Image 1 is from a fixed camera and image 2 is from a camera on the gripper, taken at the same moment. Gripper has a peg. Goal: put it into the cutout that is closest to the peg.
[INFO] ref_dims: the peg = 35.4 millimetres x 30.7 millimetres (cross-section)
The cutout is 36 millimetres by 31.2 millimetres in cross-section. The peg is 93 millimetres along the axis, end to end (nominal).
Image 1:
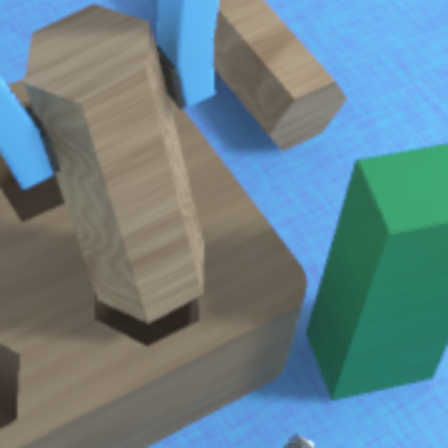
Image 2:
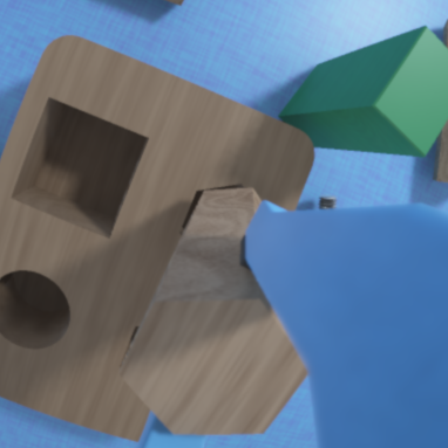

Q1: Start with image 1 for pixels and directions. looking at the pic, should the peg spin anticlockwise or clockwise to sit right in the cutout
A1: anticlockwise
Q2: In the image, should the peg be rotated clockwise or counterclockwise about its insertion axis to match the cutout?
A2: counterclockwise
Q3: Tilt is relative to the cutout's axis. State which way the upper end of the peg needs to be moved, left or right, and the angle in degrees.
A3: Right, 14 degrees
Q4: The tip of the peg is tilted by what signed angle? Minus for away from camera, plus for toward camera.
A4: +3°
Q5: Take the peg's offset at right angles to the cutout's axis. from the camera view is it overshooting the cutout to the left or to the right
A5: to the right
